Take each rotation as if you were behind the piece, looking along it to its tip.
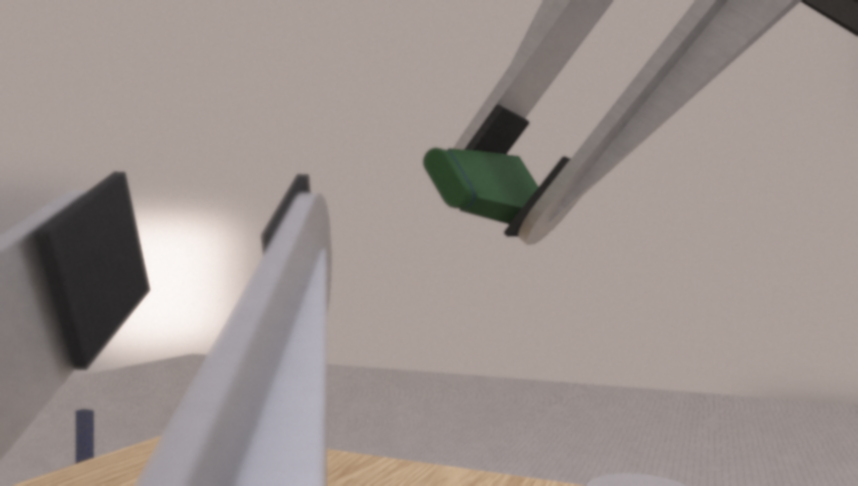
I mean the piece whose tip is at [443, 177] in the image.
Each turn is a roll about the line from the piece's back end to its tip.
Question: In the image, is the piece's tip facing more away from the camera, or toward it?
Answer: toward
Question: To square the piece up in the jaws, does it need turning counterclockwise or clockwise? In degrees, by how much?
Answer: clockwise, 18°
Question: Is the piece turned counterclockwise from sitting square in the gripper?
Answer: yes
